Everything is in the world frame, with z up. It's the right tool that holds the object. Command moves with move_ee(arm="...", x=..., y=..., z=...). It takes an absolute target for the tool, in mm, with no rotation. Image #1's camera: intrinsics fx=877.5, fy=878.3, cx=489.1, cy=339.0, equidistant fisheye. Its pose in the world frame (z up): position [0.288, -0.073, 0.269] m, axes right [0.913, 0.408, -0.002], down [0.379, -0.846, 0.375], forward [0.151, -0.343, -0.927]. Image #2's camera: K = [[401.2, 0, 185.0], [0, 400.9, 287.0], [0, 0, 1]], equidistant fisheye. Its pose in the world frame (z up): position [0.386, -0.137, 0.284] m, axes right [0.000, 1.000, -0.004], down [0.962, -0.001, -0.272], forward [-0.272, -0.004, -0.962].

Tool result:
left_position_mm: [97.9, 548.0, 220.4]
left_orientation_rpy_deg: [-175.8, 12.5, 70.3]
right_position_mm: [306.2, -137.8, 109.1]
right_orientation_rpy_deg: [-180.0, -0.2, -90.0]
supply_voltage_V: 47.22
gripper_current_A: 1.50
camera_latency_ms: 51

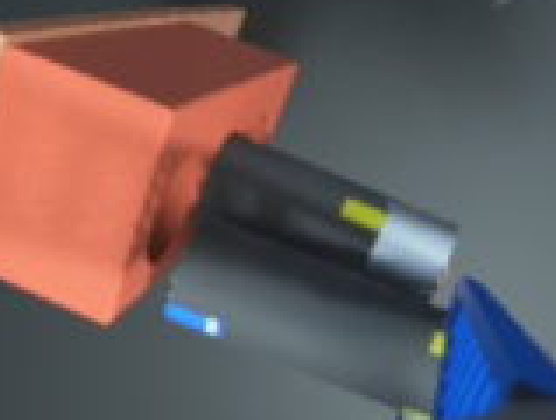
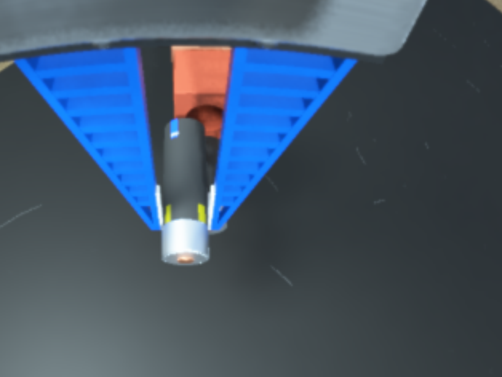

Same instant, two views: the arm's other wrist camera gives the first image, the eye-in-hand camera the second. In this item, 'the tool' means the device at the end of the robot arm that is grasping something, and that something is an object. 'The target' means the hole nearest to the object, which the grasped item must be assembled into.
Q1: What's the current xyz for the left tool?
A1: [97.9, 548.0, 220.4]
